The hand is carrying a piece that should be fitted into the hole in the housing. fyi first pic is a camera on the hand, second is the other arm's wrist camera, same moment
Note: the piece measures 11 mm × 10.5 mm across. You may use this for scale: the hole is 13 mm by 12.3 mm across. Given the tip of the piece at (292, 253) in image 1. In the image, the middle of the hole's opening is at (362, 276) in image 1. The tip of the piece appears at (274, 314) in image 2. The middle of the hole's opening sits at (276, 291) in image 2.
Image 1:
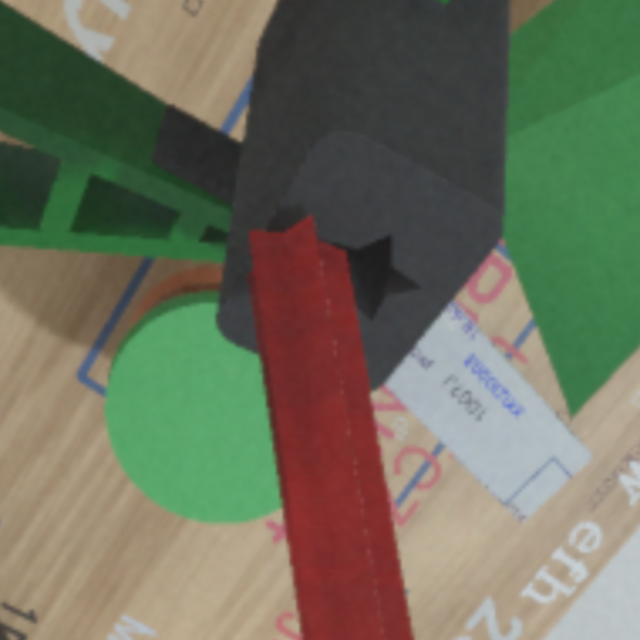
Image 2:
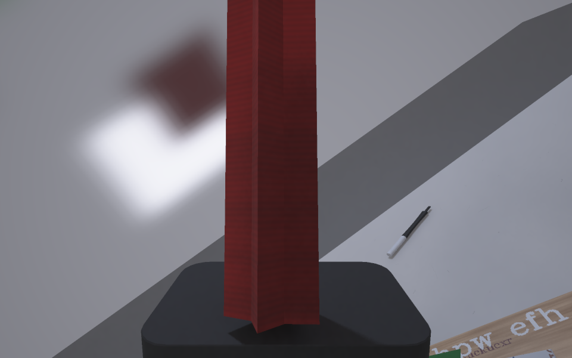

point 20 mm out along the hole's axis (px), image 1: (349, 422)
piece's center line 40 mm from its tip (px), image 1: (347, 595)
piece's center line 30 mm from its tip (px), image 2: (274, 62)
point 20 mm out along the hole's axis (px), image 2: (276, 148)
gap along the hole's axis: 1 mm
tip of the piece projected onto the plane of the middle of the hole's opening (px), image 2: (274, 326)
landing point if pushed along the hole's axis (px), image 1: (293, 242)

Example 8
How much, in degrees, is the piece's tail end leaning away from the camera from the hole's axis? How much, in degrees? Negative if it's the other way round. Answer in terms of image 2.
14

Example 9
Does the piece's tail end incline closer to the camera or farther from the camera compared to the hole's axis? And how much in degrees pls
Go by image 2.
farther, 14 degrees

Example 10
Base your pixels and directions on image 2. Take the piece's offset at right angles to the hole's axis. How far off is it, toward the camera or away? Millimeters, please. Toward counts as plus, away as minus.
+8 mm

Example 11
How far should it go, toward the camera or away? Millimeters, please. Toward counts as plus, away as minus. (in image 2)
-8 mm

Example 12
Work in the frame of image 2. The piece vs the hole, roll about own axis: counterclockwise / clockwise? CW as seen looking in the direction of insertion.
counterclockwise

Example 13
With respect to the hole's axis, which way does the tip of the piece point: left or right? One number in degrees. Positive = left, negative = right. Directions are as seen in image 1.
13
